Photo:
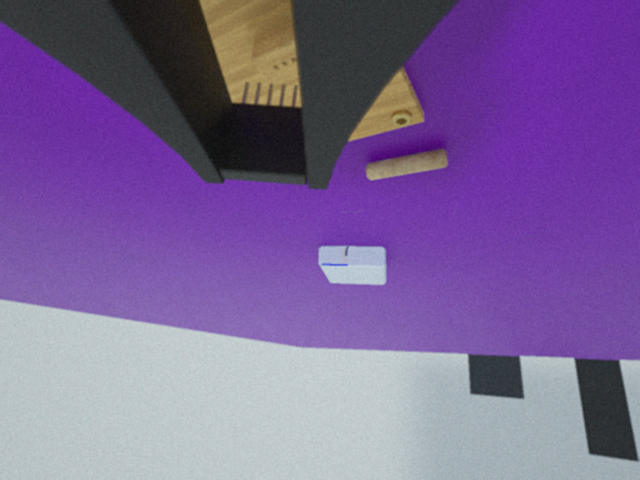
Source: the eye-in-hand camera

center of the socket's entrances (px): (298, 58)
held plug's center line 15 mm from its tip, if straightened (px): (269, 146)
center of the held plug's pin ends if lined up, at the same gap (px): (294, 95)

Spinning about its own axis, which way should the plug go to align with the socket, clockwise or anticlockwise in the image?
It should go anticlockwise.

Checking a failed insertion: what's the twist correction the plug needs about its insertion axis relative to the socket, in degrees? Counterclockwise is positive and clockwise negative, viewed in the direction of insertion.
30°
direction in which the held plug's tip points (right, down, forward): [0.08, -0.94, 0.34]

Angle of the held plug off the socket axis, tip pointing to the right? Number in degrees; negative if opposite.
0

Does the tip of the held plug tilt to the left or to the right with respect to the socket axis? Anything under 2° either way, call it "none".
none
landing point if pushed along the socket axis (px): (283, 47)

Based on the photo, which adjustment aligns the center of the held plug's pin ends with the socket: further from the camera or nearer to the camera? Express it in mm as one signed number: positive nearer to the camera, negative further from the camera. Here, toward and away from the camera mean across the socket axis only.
-2.2

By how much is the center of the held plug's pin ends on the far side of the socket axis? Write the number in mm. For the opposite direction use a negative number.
-2.2
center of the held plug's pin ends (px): (277, 85)
